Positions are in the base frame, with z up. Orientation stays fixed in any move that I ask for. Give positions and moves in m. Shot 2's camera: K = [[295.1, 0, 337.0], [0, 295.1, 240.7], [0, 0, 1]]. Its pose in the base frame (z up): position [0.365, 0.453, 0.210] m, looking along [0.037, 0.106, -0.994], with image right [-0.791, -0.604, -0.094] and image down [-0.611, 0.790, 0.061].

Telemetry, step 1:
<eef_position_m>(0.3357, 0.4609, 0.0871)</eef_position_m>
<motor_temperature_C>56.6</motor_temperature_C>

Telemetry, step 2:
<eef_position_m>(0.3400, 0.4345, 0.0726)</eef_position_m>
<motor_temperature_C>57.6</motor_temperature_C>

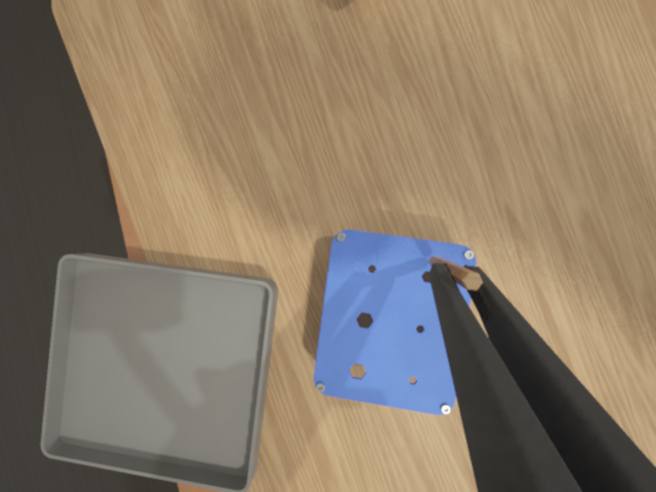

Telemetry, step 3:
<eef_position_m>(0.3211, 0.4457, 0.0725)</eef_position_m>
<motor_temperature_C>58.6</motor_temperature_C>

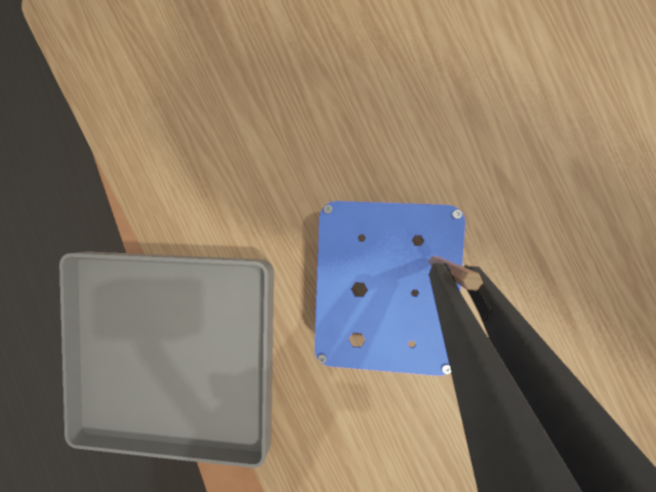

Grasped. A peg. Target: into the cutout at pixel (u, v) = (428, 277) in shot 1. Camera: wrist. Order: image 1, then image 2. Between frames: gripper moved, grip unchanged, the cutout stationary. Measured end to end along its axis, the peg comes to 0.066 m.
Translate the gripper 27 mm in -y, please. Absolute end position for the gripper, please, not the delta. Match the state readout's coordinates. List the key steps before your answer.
Now at (0.3211, 0.4457, 0.0725)
Move by (0.0000, -0.0270, 0.0000)
x: 0.3211 + 0.0000 = 0.3211
y: 0.4457 - 0.0270 = 0.4187
z: 0.0725 + 0.0000 = 0.0725
Final answer: (0.3211, 0.4187, 0.0725)

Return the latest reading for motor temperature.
58.6 C
